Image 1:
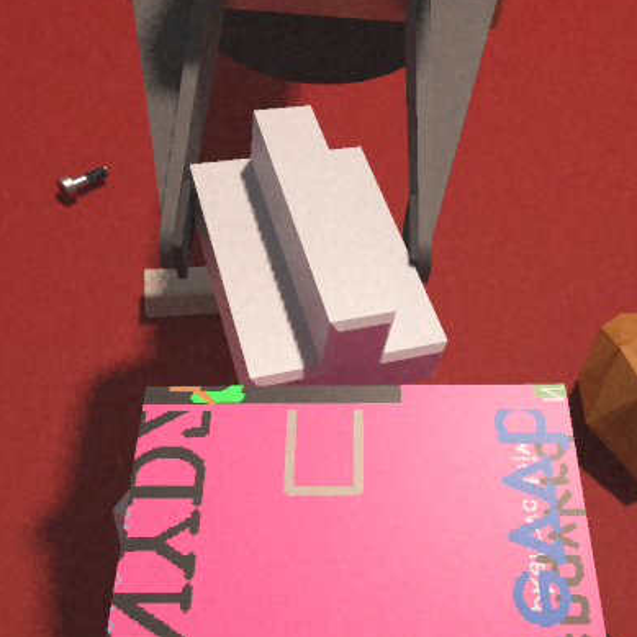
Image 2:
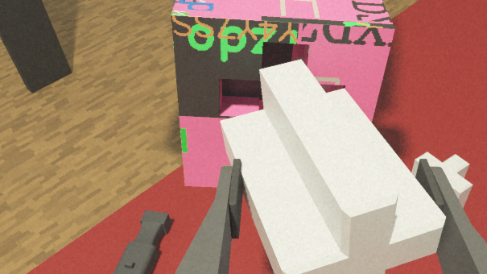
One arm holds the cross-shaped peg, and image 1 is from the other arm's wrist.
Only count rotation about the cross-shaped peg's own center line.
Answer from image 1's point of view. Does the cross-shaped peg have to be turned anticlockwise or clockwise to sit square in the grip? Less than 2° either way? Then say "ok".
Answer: Anticlockwise

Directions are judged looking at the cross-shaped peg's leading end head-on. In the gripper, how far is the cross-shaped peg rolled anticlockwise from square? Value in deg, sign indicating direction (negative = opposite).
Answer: -4

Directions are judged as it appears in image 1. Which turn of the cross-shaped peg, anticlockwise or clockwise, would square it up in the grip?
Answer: Anticlockwise
